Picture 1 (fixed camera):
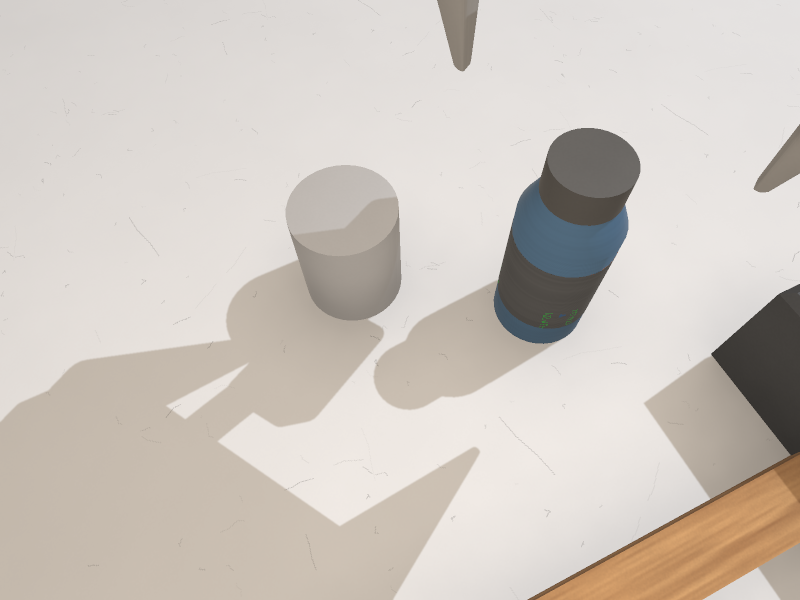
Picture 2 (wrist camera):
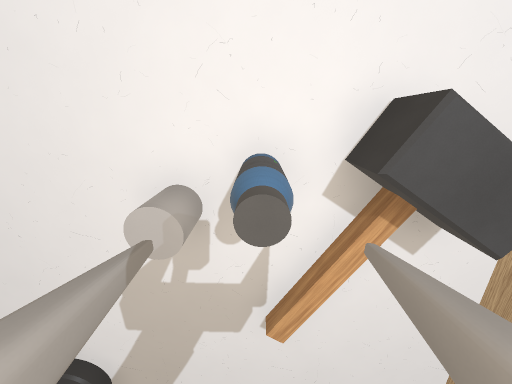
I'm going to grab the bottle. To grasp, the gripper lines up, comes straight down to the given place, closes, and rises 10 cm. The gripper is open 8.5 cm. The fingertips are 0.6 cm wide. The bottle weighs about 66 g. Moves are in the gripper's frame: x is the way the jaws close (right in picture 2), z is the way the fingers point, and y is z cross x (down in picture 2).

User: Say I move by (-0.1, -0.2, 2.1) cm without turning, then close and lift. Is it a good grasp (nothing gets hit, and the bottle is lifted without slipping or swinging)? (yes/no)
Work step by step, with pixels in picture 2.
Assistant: Open fingertips: (170, 217) and (341, 220)
Their height above the table: 8.8 cm
Way in: clear.
The fingers overlap it by 0.4 cm from their tips.
Width at the pads: 2.7 cm
Once gripped, the pads press on it head-on.
Weight: about 66 g
Center of mass: (261, 189), 0.1 cm horizontally from the middle of where it's gripped
The pads can hold that.
Answer: yes
